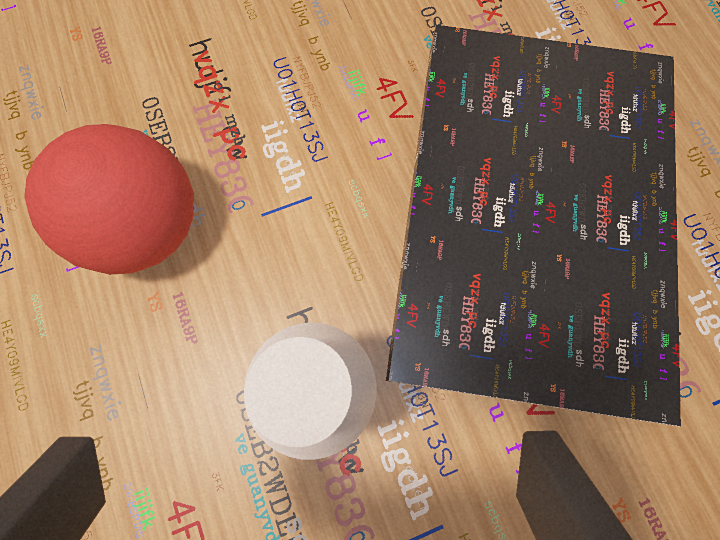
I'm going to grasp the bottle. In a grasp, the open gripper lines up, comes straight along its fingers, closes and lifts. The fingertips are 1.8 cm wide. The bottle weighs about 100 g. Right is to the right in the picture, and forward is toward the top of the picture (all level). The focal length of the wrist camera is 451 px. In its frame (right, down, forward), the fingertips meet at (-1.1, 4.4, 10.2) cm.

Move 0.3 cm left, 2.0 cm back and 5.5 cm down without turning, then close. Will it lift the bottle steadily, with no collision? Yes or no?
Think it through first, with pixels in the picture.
Open fingertips: (175, 503) and (455, 499)
Their height above the table: 6.8 cm
Way in: clear.
Between the pads: nothing. They close 0.7 cm to the side of it.
Answer: No

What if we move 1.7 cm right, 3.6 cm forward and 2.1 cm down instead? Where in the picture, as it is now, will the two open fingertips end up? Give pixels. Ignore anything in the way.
(217, 318) and (538, 315)

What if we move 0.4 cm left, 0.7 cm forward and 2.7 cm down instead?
(144, 423) and (468, 420)

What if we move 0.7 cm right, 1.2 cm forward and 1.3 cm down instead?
(165, 406) and (523, 402)

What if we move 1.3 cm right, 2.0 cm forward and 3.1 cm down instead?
(213, 376) and (520, 373)
